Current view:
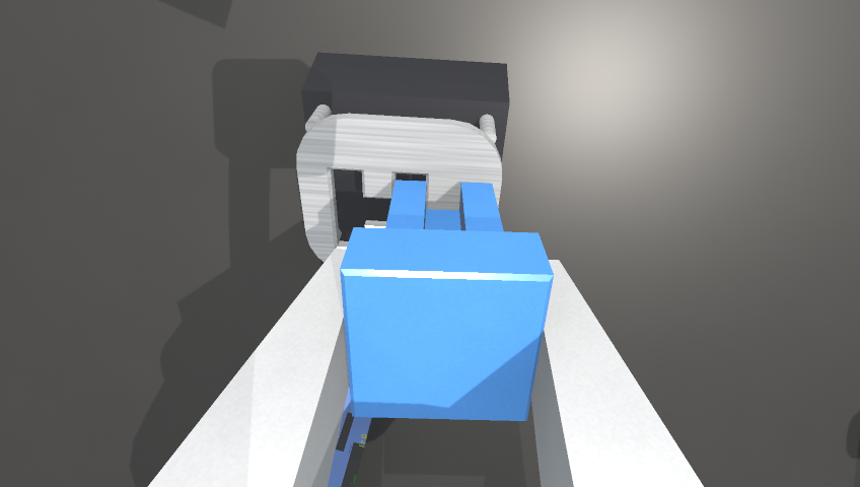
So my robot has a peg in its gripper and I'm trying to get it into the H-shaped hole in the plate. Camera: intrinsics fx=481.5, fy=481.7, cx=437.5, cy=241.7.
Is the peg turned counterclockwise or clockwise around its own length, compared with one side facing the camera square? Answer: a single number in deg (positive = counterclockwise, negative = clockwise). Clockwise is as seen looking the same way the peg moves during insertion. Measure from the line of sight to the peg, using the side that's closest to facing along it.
-3
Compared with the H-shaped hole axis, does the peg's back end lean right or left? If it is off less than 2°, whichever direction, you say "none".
none
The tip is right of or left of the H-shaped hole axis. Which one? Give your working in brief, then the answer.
Tip at (442, 223), H-shaped hole at (379, 214)
Gap along the axis ≈ 3.2 mm
Pushed straight in, it lands at (442, 218)
Its miss has a component of 63.2 px right
Scale that way ≈ 2.94 px/mm
Offset = 63.2 / 2.94 = 21.5 mm
Answer: right
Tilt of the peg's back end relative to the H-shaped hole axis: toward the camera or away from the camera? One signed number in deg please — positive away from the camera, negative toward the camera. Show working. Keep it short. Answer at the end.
If it were straight, the peg would be seen about 34° from end-on
It's seen about 28° from end-on
Its back end leans 34 - 28 = 6° toward the camera, so its tip points away from the camera
Answer: -6
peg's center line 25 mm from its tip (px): (442, 263)
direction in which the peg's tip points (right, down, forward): [0.00, -0.50, 0.87]
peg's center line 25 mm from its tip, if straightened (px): (438, 270)
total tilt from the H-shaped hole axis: 6°
